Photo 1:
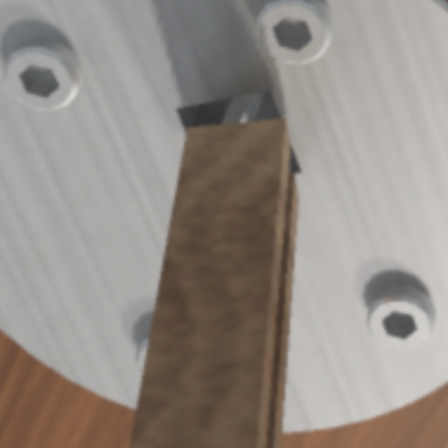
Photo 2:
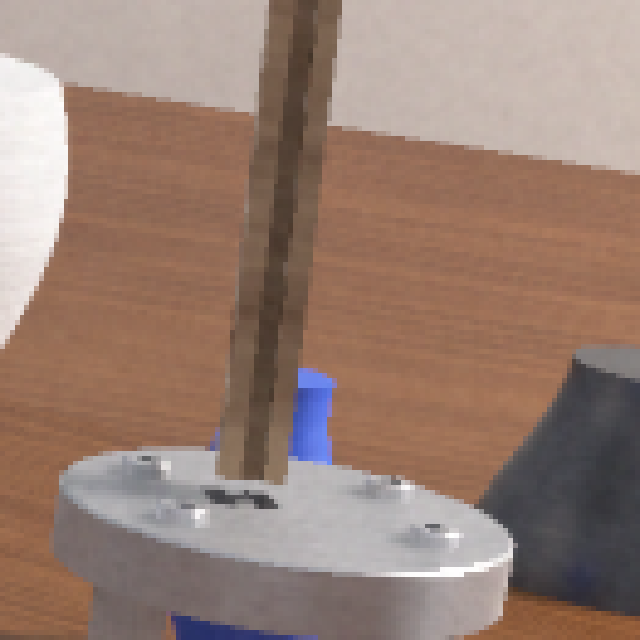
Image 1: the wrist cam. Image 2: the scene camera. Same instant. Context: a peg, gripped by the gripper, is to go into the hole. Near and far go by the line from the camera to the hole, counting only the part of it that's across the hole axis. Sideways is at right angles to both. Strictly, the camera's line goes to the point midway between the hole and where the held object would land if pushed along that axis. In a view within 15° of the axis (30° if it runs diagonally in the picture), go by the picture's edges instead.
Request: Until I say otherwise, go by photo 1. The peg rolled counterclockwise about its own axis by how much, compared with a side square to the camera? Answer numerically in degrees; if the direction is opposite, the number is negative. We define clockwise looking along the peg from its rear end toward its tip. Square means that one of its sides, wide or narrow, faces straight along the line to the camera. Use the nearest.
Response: 14
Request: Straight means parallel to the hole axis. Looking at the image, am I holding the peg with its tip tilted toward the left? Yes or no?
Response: Yes
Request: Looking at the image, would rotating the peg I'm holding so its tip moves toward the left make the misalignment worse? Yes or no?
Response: Yes
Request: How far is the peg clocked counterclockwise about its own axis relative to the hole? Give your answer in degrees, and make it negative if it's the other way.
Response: -10
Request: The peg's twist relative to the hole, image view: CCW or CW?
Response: CW
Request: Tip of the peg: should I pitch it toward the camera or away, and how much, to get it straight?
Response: Toward, 5°
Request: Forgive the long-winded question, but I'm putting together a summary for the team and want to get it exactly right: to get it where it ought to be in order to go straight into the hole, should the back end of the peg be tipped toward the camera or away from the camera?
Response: Away
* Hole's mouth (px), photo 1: (239, 140)
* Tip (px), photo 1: (243, 164)
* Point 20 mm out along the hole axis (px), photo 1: (175, 304)
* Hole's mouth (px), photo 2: (240, 498)
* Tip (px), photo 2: (249, 478)
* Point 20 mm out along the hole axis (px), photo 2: (268, 314)
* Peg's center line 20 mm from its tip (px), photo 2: (271, 290)
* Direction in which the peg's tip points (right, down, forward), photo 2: [-0.11, 0.97, 0.20]
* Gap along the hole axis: 2 mm
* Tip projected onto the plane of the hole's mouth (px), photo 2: (246, 497)
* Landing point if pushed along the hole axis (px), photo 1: (249, 149)
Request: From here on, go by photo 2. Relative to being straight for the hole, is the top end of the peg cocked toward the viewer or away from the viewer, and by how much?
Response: Away from the viewer, 8°
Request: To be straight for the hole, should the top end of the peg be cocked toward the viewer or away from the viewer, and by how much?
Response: Toward the viewer, 8°
